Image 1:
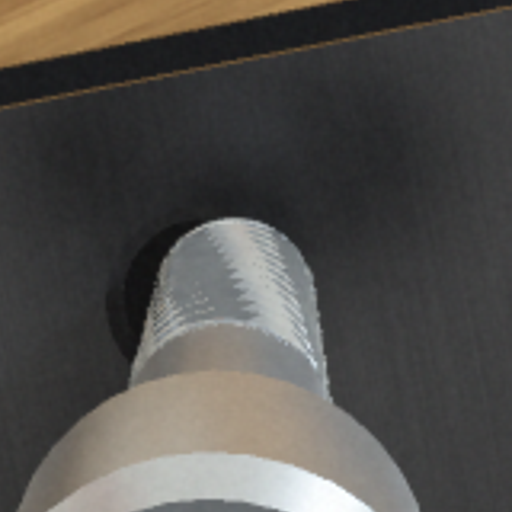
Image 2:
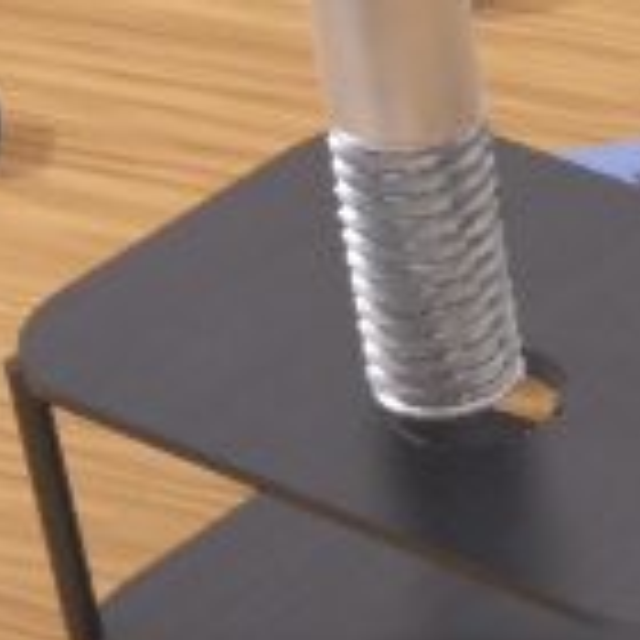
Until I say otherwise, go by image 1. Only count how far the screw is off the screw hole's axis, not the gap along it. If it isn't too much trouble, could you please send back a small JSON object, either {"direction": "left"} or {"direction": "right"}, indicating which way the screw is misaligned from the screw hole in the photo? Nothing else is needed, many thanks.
{"direction": "right"}

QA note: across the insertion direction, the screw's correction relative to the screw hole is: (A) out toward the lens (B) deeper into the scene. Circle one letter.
B

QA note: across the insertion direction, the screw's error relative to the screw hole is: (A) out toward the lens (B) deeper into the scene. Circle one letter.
A

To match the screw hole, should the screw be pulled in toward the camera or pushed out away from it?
Pushed out
